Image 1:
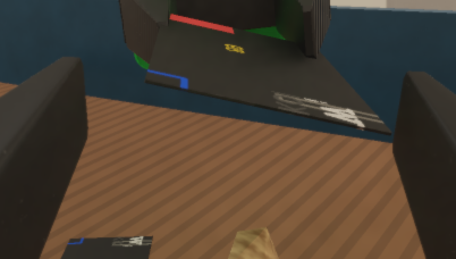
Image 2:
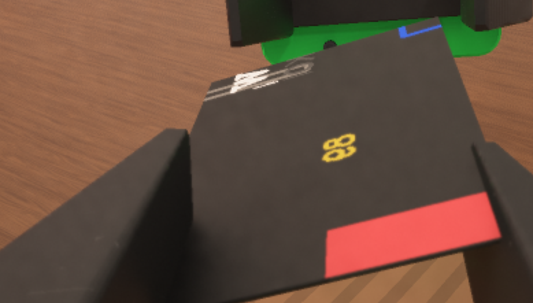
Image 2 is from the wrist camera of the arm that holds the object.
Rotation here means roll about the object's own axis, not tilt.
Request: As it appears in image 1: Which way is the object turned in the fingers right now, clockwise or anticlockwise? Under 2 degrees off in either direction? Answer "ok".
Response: Clockwise
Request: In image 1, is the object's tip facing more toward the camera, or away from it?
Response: Toward
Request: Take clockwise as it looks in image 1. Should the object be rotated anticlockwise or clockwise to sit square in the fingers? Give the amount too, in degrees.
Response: 19 degrees anticlockwise
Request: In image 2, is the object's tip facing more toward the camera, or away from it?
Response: Away
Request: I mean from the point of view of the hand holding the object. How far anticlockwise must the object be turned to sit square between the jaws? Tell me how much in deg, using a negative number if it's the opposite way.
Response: -19
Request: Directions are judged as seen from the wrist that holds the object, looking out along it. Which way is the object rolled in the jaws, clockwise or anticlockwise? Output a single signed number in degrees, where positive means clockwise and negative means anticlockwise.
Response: -19
